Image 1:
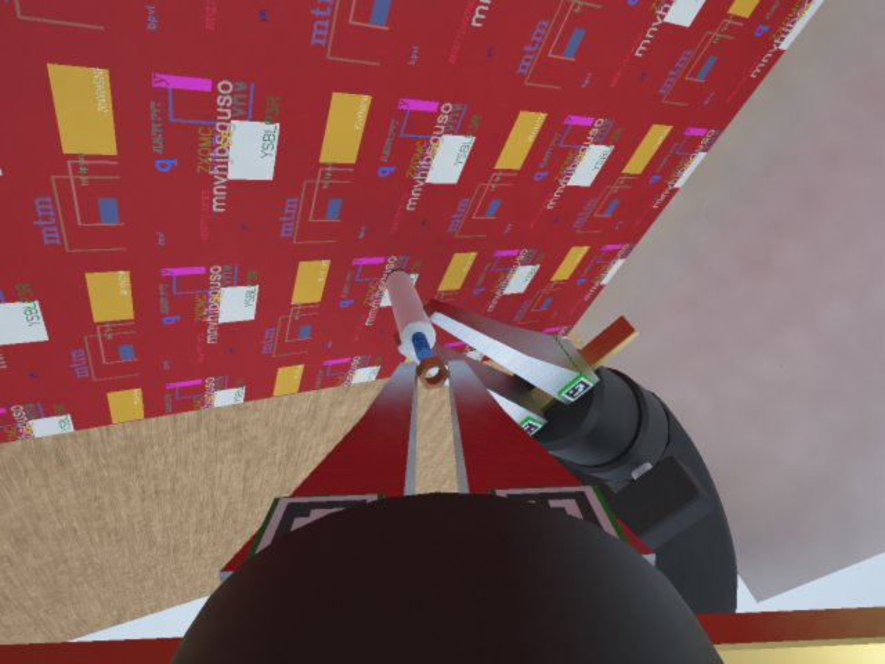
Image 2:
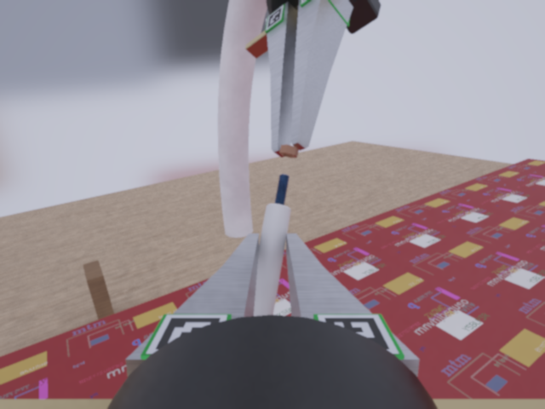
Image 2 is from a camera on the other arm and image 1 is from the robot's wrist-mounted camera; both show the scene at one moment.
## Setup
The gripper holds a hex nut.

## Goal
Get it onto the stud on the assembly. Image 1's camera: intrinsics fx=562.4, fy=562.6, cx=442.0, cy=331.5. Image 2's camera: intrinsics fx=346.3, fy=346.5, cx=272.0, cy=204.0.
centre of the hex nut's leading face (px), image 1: [429, 369]
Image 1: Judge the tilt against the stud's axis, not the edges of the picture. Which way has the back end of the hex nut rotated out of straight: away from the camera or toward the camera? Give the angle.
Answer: Away from the camera, 8°
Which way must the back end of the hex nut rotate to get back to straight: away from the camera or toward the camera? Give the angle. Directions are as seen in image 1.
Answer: Toward the camera, 8°
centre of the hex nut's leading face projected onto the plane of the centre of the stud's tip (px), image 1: [424, 355]
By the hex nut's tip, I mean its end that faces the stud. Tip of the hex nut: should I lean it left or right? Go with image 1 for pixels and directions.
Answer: Right.
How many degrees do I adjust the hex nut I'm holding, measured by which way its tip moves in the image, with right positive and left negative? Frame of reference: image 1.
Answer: 8°
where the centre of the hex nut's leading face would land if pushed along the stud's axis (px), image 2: [284, 175]
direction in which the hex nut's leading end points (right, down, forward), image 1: [-0.33, -0.39, 0.86]
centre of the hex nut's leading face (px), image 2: [288, 155]
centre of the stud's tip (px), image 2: [284, 175]
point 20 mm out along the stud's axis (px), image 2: [290, 144]
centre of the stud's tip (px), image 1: [424, 355]
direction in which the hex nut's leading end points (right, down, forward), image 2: [-0.23, 0.97, -0.07]
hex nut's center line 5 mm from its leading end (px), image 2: [290, 147]
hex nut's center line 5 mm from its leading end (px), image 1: [434, 376]
